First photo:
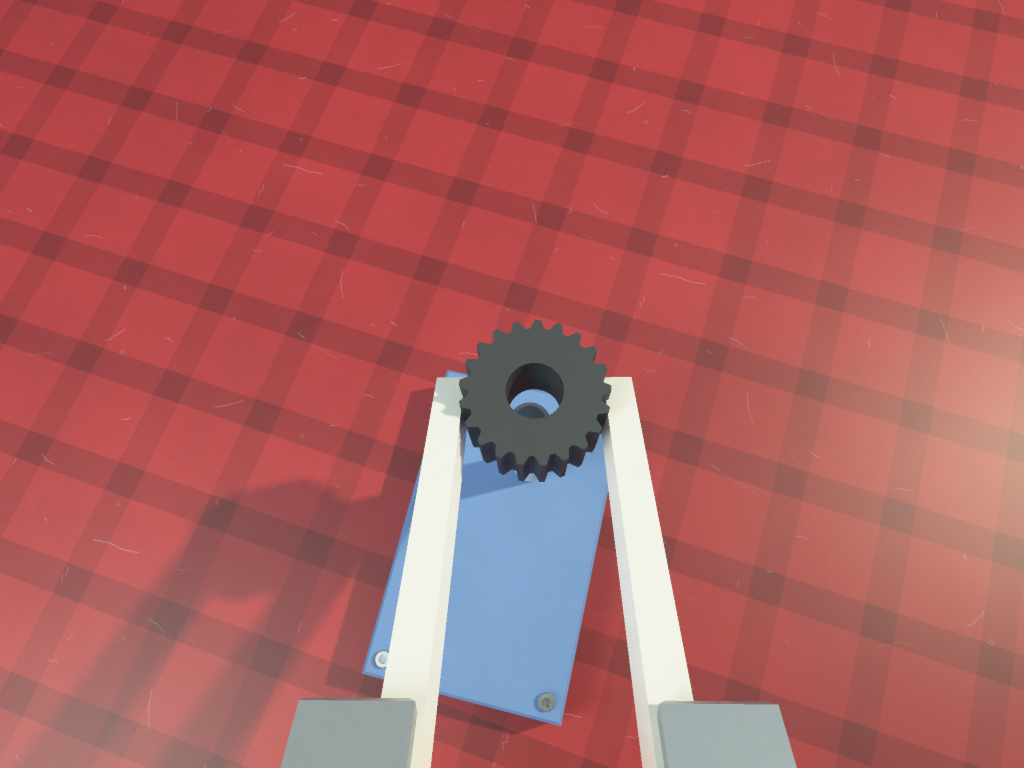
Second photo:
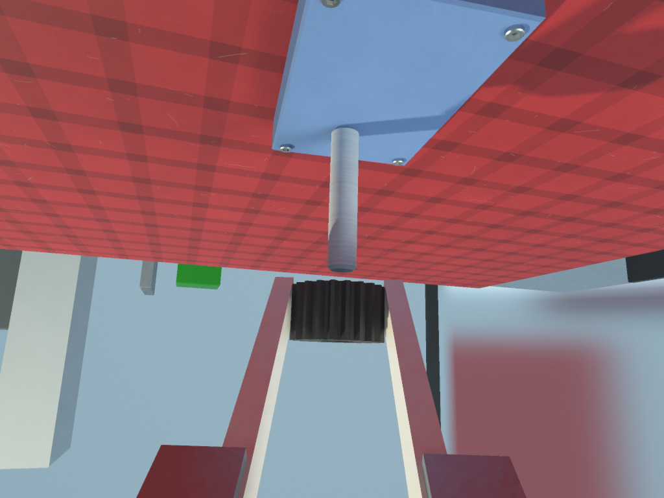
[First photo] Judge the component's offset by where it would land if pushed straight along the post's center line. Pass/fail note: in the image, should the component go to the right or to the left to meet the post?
To the left
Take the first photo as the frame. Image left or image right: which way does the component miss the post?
Image right
